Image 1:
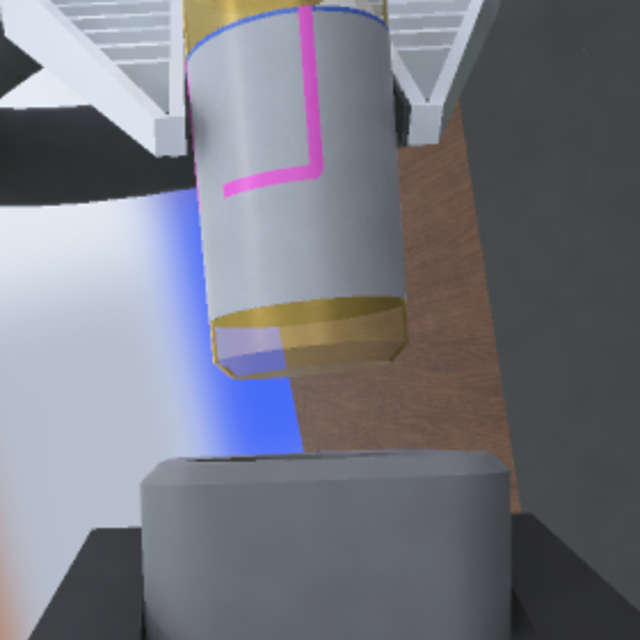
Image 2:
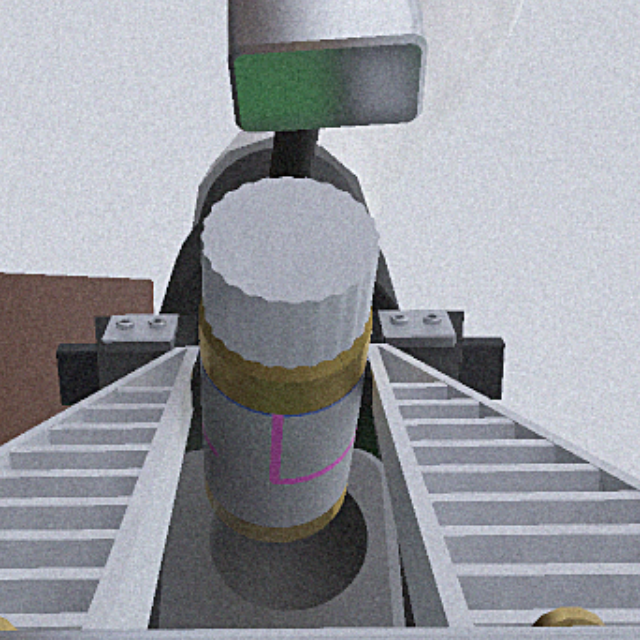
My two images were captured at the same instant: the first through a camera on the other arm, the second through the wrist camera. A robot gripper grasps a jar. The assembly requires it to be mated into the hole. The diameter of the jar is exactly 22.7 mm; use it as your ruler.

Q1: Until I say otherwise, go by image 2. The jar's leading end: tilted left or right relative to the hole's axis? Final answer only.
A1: left
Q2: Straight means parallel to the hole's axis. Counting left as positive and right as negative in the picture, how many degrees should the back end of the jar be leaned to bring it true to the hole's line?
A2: 3°
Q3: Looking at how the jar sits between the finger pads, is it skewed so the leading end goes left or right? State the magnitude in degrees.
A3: left, 3°
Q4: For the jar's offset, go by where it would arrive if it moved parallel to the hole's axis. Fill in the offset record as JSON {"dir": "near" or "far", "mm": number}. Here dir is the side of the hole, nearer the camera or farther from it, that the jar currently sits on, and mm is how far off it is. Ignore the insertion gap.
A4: {"dir": "far", "mm": 3.6}
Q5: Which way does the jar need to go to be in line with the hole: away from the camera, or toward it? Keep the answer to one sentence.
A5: It needs to go toward the camera.
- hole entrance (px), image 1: (293, 457)
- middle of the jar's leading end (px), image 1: (310, 371)
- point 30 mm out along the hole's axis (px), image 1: (287, 204)
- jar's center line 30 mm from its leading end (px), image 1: (290, 104)
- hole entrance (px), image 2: (288, 535)
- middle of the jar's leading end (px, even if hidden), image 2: (275, 485)
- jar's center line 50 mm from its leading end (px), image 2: (288, 272)
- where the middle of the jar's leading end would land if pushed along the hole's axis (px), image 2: (276, 516)
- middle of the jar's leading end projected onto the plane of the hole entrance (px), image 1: (312, 457)
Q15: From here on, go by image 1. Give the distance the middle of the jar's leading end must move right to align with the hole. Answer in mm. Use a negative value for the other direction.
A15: -2.3
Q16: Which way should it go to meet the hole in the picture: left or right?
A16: Left
